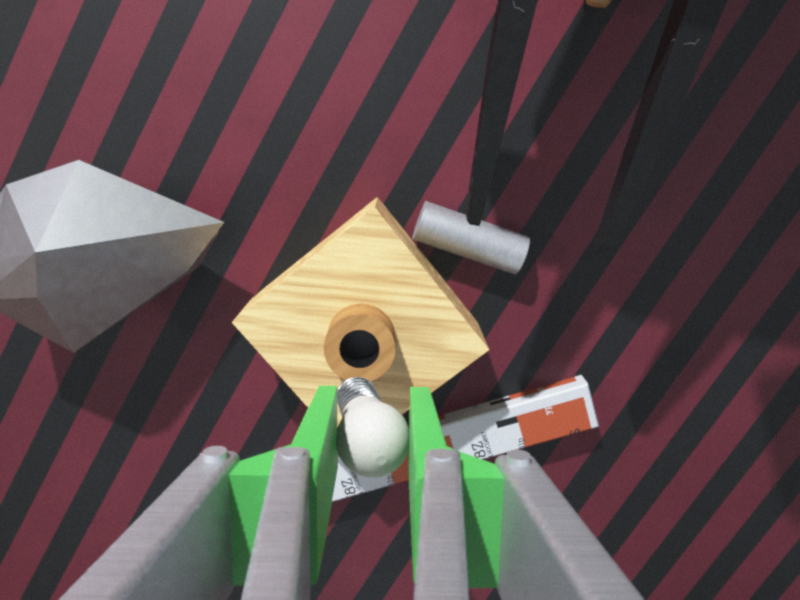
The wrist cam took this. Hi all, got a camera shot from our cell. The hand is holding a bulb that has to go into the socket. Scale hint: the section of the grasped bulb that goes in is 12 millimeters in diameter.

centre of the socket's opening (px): (359, 349)
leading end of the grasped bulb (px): (355, 393)
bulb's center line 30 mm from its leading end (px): (377, 450)
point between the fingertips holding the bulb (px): (373, 428)
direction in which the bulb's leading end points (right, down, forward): [-0.25, -0.36, 0.90]
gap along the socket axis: 29.3 mm
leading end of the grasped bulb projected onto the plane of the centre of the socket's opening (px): (360, 360)

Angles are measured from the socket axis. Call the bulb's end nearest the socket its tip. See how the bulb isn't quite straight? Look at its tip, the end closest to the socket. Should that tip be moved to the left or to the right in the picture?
Right

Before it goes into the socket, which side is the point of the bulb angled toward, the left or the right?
It's angled toward the left.

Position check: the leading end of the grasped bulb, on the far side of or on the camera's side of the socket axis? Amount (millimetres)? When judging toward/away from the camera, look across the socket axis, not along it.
far side, 4.0 mm

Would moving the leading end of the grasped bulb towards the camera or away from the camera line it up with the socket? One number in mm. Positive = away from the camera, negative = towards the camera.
-4.0

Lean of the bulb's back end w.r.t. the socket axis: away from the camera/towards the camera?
away
